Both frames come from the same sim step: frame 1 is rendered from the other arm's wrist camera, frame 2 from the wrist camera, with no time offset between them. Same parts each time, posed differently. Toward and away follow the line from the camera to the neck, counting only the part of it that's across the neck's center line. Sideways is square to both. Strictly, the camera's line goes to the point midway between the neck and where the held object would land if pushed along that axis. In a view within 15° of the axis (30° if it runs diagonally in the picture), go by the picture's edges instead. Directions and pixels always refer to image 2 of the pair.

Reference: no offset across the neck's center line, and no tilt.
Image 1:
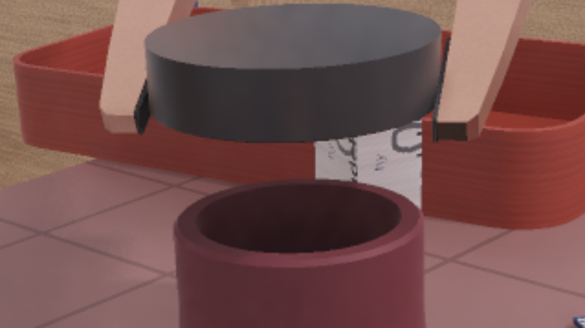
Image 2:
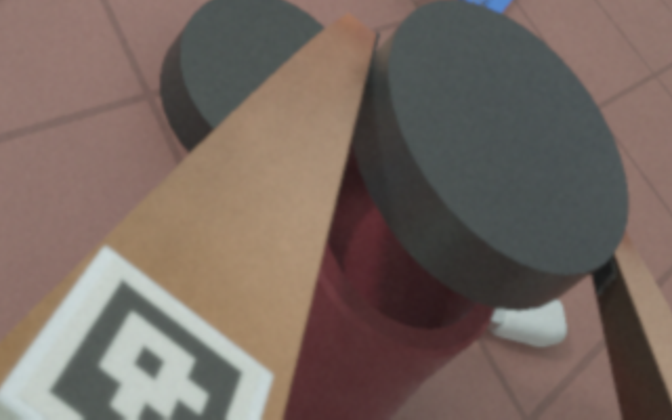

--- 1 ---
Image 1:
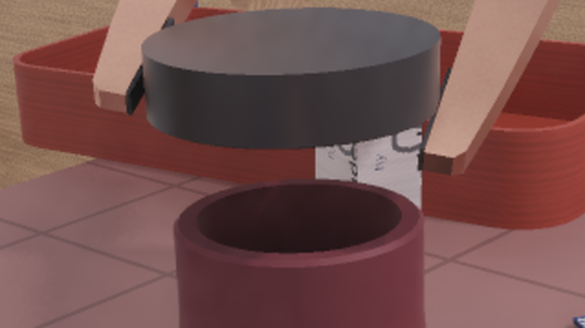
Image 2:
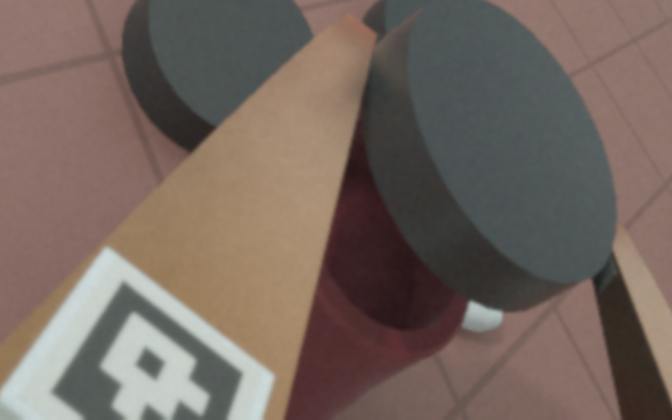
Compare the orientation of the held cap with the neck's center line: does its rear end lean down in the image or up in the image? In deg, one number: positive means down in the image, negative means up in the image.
0

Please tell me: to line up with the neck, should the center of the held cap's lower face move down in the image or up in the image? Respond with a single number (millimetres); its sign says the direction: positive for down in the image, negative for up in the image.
1.4
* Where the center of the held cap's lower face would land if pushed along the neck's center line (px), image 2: (391, 206)

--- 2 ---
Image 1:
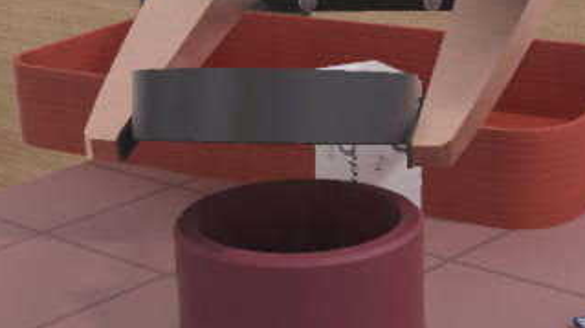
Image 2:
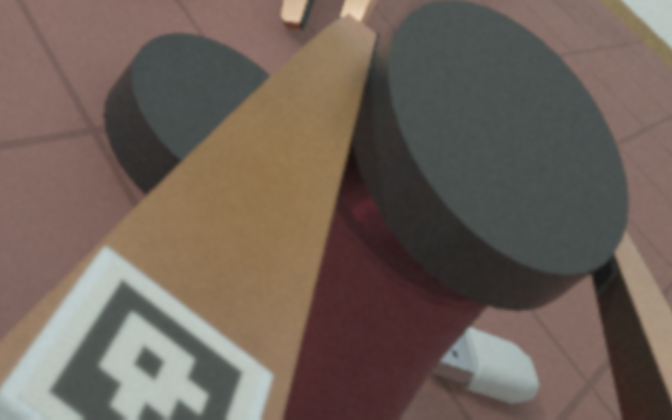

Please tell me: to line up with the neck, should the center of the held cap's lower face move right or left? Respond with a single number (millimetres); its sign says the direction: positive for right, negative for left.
-5.5
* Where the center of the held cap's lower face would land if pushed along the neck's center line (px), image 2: (427, 212)

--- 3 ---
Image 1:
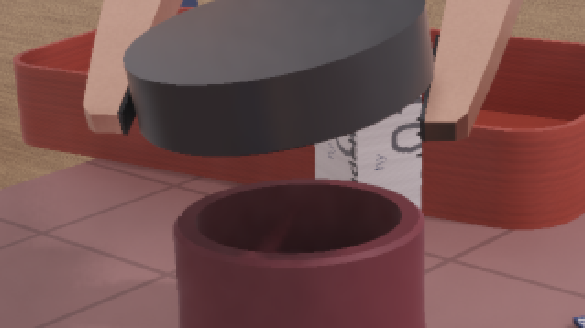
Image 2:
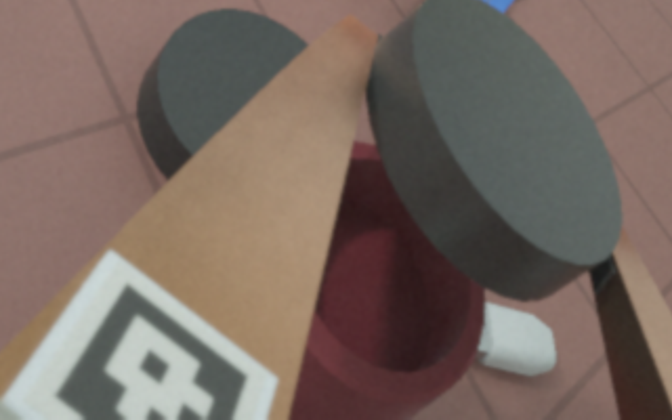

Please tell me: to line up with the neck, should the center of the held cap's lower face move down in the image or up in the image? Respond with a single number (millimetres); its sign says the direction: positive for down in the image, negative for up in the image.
3.2
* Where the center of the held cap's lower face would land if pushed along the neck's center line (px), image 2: (397, 222)

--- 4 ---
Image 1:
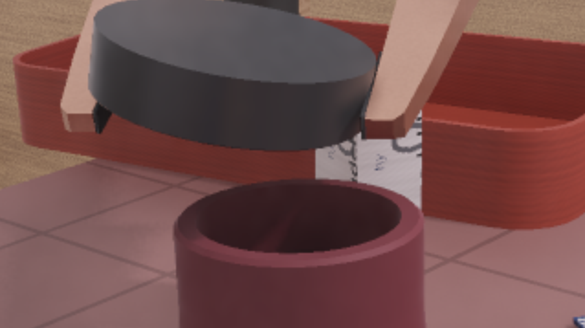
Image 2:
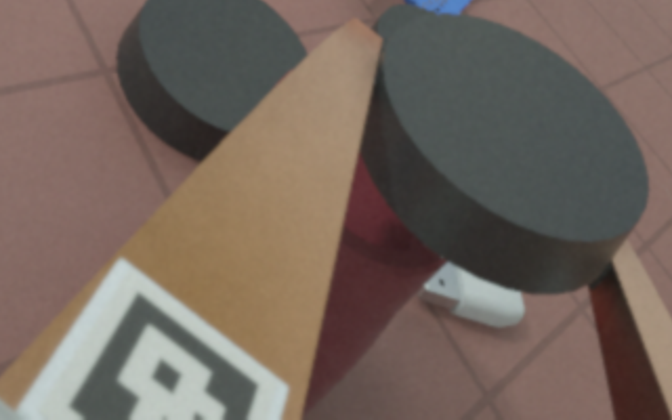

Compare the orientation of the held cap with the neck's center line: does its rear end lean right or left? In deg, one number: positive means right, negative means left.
-11

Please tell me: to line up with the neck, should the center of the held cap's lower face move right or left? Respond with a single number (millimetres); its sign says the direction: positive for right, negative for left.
-17.1
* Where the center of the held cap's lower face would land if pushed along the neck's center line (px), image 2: (423, 227)

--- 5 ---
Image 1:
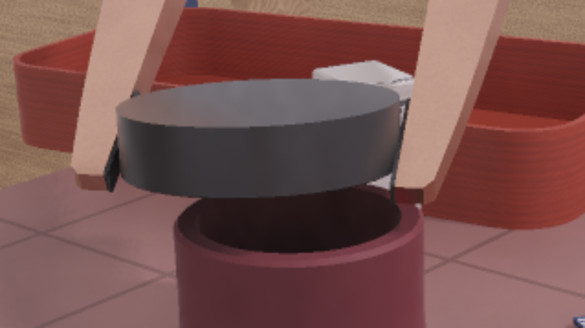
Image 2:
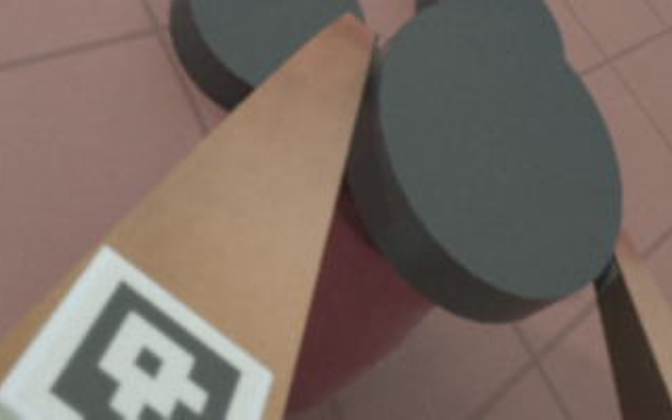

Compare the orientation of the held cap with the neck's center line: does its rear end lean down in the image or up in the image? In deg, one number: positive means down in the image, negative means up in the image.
3

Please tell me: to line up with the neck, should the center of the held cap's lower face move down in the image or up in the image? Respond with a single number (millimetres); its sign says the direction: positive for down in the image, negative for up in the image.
-8.5
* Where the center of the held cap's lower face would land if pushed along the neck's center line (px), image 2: (441, 186)
